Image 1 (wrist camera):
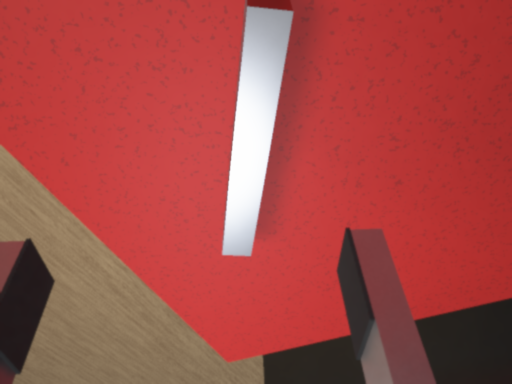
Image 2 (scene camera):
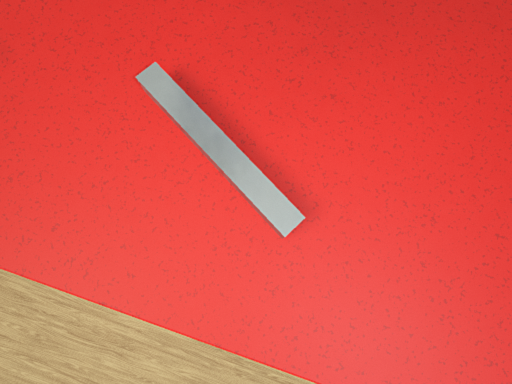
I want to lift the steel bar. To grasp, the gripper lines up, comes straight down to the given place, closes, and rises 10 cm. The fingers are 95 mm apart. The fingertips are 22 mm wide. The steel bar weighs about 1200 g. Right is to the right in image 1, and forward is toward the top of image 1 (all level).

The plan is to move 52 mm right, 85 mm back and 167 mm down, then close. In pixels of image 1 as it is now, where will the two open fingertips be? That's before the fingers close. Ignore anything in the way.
[226, 150] and [352, 146]

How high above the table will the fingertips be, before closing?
12 mm

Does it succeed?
Yes
